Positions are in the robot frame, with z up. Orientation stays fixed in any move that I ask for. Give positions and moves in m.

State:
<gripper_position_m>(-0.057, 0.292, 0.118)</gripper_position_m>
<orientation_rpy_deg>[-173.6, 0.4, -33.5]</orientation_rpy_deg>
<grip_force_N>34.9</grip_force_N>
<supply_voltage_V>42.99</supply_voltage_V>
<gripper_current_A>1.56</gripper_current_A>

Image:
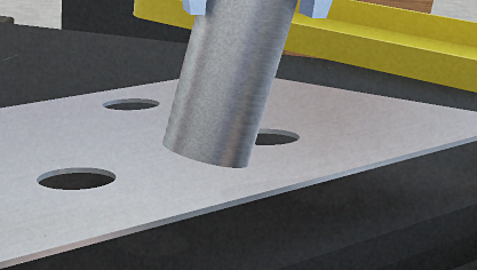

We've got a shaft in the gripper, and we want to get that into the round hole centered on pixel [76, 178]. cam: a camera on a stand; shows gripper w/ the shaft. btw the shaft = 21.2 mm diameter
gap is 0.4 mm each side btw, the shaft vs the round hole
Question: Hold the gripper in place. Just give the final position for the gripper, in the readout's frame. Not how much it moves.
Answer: (-0.057, 0.292, 0.118)
